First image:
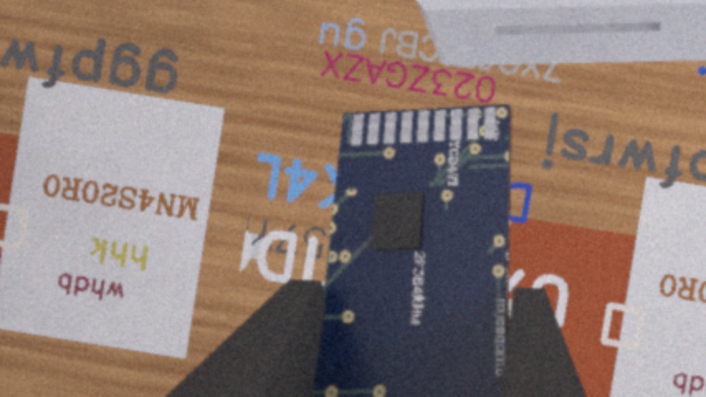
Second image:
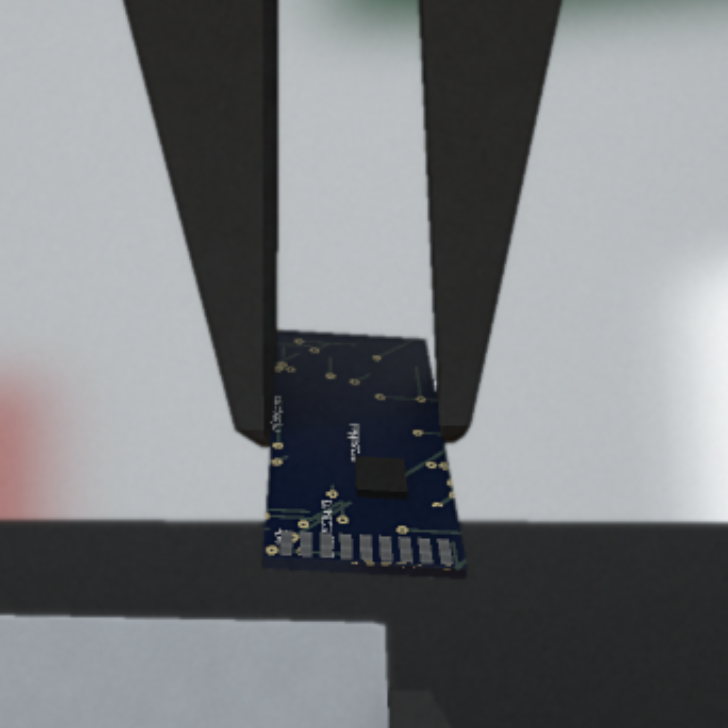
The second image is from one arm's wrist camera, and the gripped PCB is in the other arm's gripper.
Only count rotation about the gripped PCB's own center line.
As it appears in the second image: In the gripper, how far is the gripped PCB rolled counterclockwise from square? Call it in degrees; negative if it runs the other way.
-8

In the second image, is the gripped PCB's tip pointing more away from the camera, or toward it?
toward

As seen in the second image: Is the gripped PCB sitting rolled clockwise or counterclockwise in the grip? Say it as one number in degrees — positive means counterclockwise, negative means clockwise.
-8

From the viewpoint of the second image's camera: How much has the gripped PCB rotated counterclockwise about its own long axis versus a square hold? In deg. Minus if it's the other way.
-8

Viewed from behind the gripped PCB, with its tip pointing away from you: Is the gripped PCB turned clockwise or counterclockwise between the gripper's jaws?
counterclockwise
